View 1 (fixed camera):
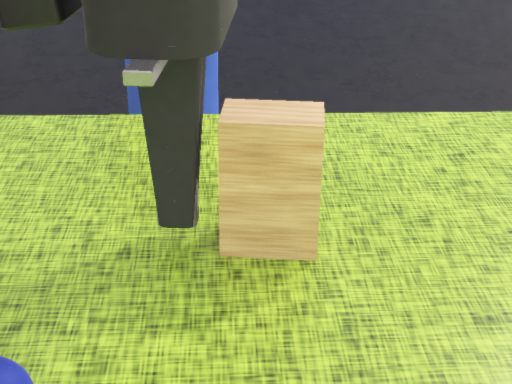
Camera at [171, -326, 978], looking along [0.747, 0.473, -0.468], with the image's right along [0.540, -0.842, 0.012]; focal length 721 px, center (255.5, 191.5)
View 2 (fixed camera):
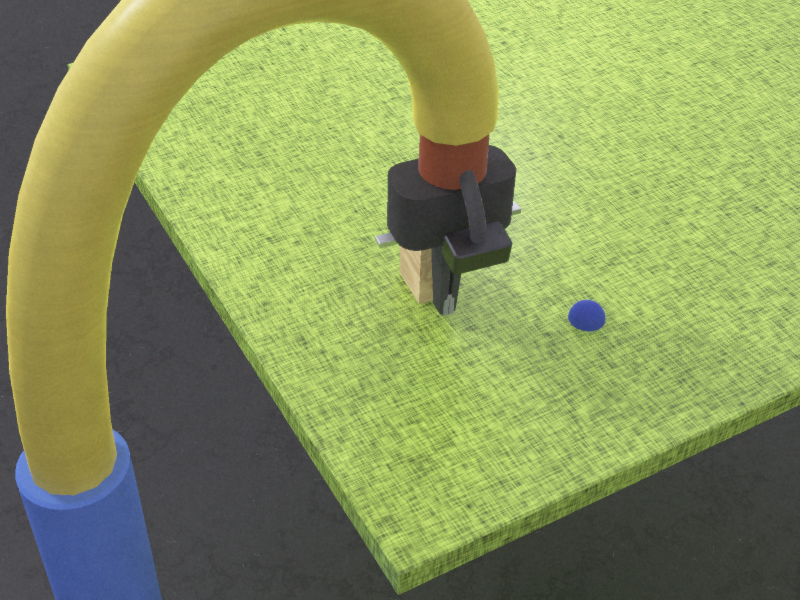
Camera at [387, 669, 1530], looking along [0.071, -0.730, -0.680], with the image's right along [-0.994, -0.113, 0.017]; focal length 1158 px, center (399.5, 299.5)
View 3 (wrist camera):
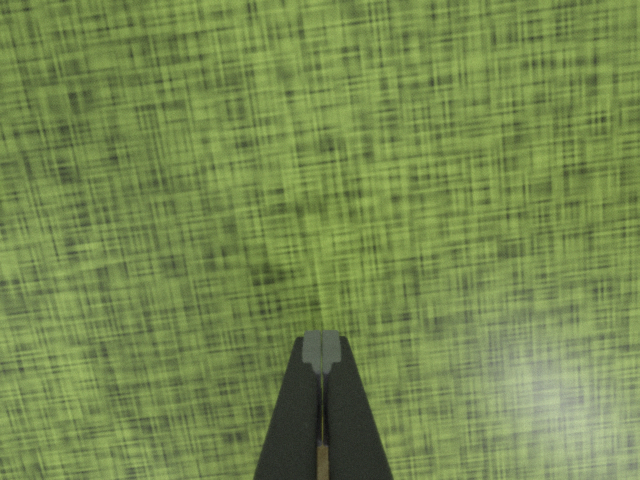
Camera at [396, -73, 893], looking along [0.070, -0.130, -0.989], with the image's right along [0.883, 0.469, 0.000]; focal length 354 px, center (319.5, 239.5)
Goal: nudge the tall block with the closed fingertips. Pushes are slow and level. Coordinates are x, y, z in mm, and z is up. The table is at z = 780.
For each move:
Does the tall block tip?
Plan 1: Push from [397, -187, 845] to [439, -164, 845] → Yes
